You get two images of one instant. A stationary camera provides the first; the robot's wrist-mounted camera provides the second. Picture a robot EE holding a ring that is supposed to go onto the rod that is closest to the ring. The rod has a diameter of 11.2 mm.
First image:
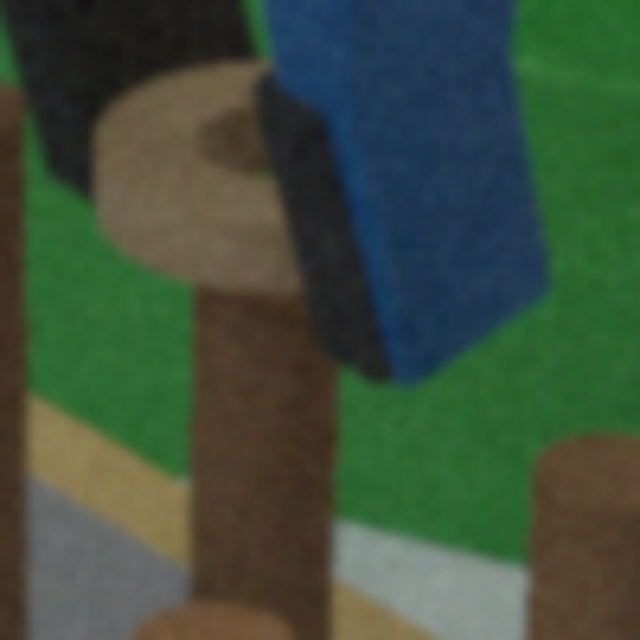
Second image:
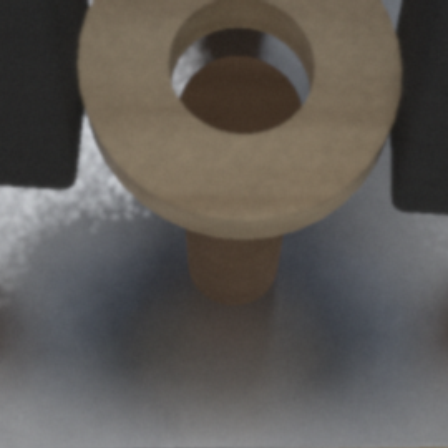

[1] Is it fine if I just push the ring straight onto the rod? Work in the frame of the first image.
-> Yes. It's lined up and straight, so guide it straight on.
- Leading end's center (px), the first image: (271, 211)
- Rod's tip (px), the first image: (268, 279)
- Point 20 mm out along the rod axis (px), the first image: (273, 27)
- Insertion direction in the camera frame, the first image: [-0.01, 0.76, 0.65]
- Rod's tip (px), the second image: (240, 115)
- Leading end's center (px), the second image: (240, 92)
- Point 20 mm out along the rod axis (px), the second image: (245, 14)
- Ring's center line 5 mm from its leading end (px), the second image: (242, 68)
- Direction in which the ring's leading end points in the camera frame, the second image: [-0.12, 0.17, 0.98]
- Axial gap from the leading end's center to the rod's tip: 0.55 cm
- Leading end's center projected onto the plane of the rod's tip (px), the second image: (239, 116)
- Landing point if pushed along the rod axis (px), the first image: (269, 279)
